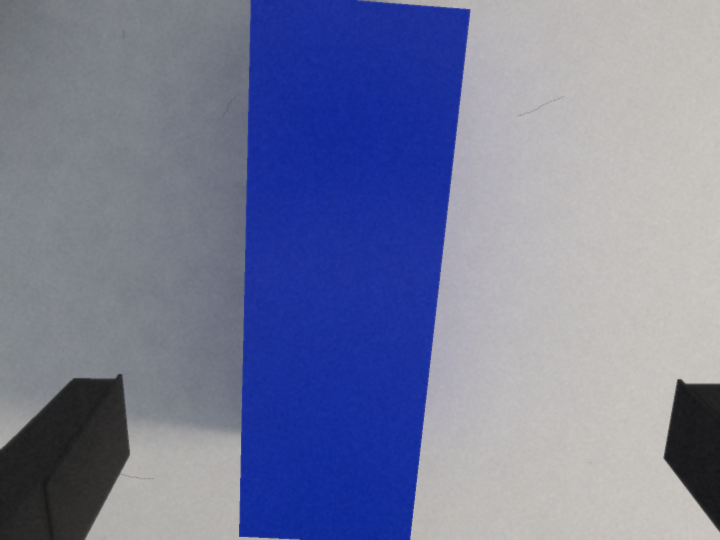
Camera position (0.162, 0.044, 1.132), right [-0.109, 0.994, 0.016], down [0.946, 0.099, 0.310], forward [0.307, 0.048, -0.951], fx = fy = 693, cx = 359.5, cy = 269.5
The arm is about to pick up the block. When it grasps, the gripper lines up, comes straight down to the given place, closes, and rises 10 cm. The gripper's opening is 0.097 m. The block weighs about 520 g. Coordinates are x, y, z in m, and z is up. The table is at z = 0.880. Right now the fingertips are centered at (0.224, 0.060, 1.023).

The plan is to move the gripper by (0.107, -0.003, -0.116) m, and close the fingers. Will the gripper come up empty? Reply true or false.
true
